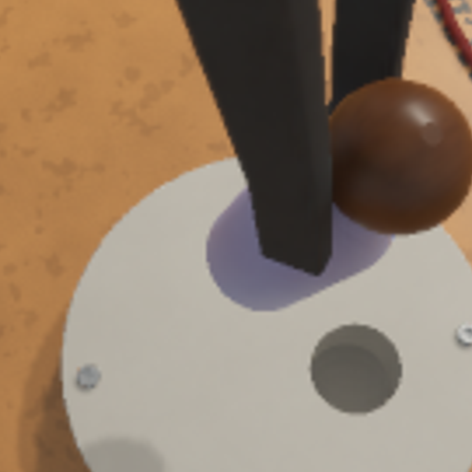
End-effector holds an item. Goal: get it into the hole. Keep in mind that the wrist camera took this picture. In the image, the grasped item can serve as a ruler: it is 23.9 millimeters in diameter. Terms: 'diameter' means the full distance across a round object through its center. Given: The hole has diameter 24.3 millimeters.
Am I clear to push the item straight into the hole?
Not yet. Tilt the item's tail end 15 degrees left and 7 degrees up in the image, pivoting on its leading end. Move the item 25 mm right and 11 mm down in the image. Then guide it straight in.
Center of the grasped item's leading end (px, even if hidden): (262, 254)
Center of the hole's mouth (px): (356, 368)
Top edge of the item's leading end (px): (265, 200)
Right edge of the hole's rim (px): (401, 369)
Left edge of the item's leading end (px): (208, 250)
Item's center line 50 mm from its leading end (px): (350, 191)
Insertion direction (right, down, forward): [-0.06, 0.22, 0.97]
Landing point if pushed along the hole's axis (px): (260, 325)
